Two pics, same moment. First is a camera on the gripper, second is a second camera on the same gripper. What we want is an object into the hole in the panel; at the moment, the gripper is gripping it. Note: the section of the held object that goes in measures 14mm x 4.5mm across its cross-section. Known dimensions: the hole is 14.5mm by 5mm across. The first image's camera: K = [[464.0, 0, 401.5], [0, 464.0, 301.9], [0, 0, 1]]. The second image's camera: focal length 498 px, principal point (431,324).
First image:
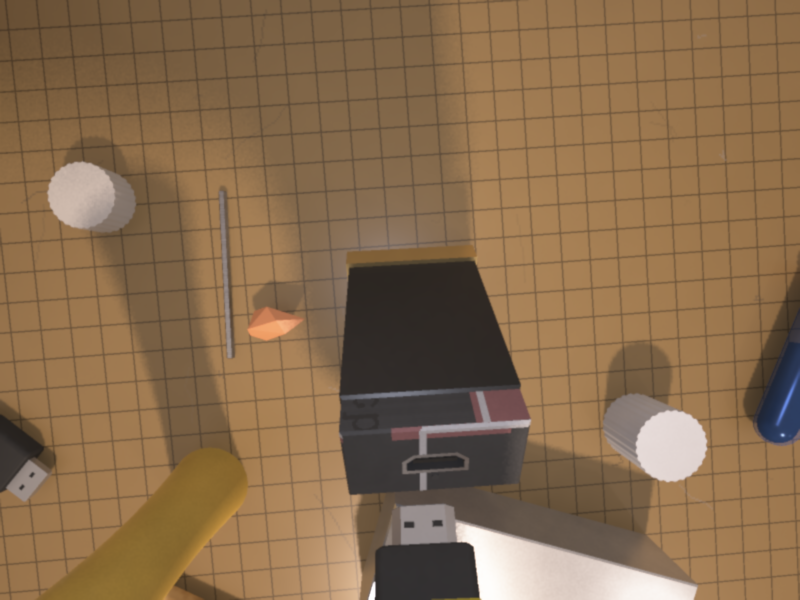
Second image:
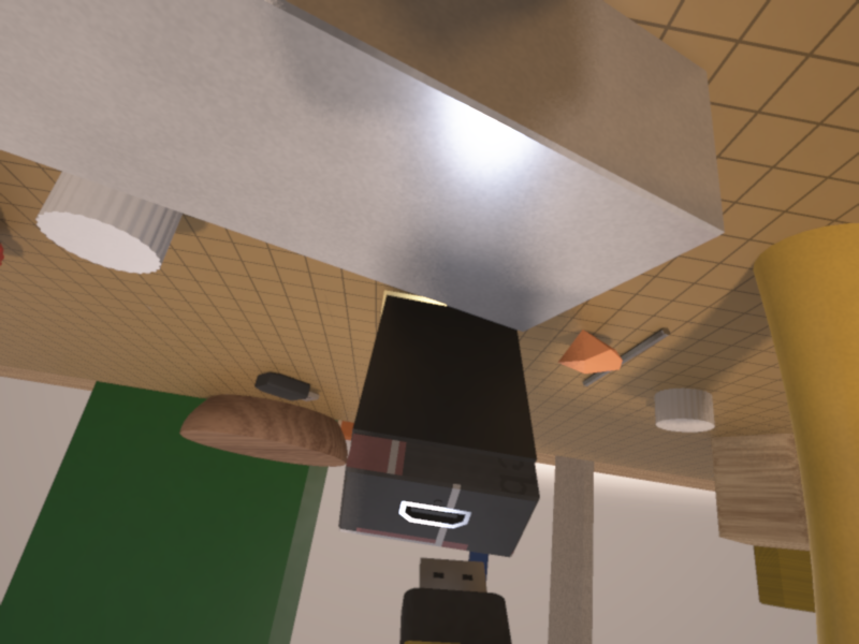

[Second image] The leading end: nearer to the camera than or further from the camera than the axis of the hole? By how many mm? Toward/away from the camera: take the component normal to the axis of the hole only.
Further, 0.7 mm
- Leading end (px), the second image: (450,565)
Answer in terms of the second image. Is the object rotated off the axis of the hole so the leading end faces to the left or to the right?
Left
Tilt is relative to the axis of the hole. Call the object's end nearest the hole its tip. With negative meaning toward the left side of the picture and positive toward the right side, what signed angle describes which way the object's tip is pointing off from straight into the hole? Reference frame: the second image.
-3.8°
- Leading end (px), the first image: (422,508)
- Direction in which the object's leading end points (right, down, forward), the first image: [-0.02, -0.69, 0.73]
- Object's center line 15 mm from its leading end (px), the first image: (426,582)
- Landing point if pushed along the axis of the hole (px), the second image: (451,518)
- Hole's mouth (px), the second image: (434,515)
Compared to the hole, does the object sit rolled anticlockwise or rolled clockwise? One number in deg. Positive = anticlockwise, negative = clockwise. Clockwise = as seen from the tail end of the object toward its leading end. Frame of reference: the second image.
+3.1
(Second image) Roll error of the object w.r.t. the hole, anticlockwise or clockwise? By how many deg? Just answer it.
Anticlockwise, 3.1 deg
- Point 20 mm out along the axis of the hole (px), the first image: (446,542)
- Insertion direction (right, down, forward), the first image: [-0.06, -0.57, 0.82]
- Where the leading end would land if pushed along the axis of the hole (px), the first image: (418,464)
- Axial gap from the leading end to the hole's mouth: 11.8 mm
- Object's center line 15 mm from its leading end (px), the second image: (454,633)
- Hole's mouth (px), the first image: (435,462)
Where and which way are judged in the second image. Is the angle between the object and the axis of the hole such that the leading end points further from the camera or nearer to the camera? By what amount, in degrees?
Further, 8.2 deg
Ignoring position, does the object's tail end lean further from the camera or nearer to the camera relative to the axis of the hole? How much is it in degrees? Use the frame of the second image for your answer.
Nearer, 8.2 deg
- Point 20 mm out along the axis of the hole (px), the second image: (429,600)
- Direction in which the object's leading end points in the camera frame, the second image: [-0.01, -0.44, 0.90]
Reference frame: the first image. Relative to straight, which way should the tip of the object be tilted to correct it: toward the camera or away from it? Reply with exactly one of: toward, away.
away
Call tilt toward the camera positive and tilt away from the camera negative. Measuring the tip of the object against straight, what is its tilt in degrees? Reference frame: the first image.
+8.5°
